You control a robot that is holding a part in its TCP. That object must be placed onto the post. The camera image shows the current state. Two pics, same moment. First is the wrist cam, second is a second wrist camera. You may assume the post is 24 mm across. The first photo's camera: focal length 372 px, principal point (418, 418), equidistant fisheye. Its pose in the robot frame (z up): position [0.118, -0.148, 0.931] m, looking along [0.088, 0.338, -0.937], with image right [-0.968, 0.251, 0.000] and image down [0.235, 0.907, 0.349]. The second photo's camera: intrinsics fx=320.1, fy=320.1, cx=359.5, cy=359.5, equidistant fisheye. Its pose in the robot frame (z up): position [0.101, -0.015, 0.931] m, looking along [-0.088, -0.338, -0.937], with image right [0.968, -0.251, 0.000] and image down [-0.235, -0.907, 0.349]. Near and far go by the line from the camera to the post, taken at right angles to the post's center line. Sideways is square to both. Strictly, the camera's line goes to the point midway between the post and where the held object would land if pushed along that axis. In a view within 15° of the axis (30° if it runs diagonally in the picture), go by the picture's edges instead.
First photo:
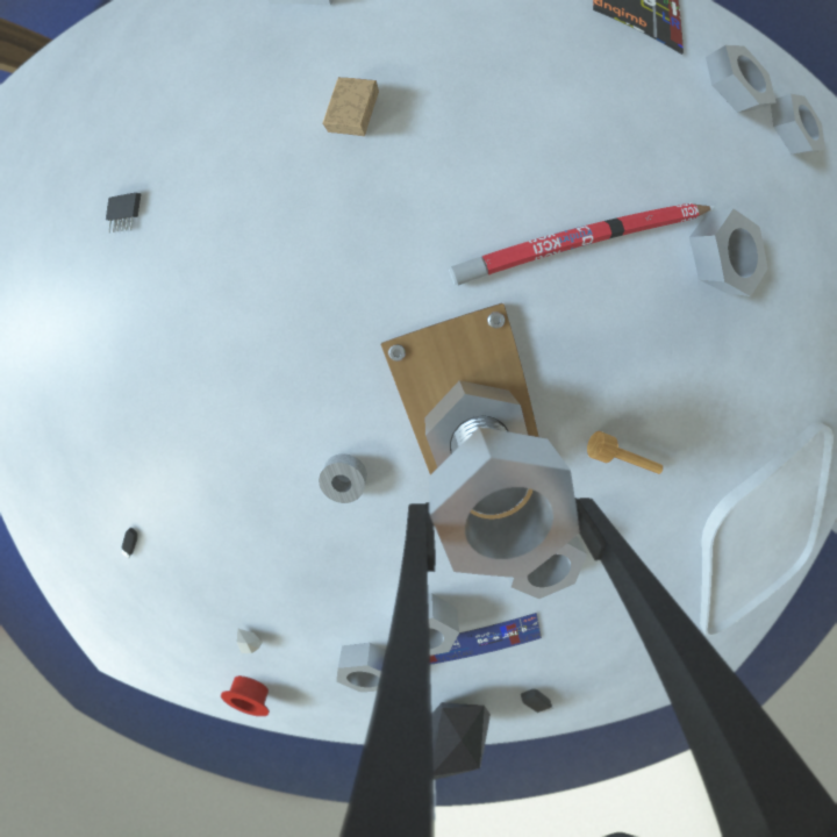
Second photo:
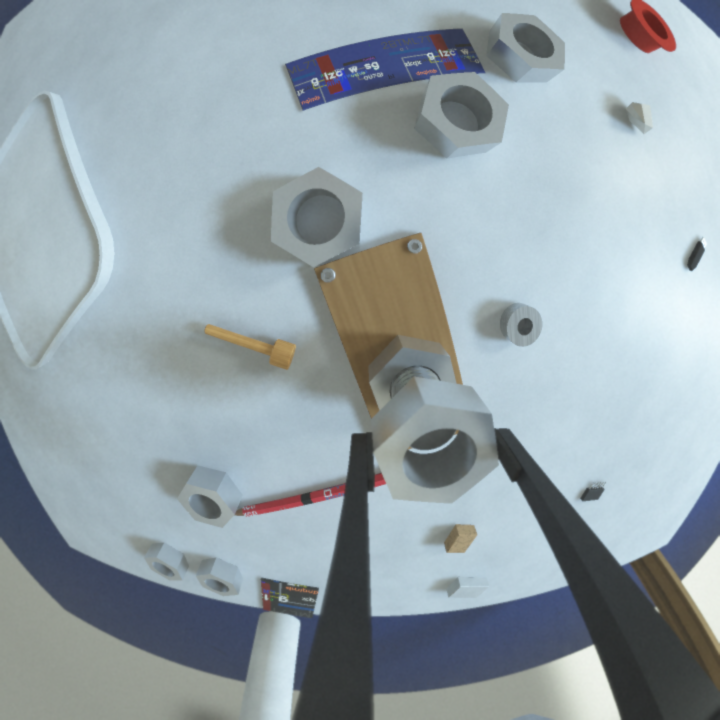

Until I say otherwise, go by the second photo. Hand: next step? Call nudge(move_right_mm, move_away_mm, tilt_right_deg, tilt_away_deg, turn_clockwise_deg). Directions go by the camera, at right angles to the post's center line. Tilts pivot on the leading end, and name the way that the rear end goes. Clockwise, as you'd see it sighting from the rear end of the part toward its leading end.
nudge(0.2, 0.2, 0, 0, 0)
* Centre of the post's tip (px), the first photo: (495, 486)
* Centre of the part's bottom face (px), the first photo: (496, 487)
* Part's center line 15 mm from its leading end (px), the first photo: (506, 514)
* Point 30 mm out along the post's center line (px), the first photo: (516, 546)
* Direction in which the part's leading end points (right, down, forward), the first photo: [0.01, -0.35, 0.94]
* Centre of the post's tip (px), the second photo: (429, 427)
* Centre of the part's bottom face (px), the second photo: (428, 427)
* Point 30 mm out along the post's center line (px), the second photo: (447, 479)
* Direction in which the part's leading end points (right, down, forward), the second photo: [-0.01, -0.35, 0.94]
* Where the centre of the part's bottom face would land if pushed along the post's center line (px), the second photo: (428, 426)
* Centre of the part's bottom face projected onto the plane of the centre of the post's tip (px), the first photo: (496, 487)
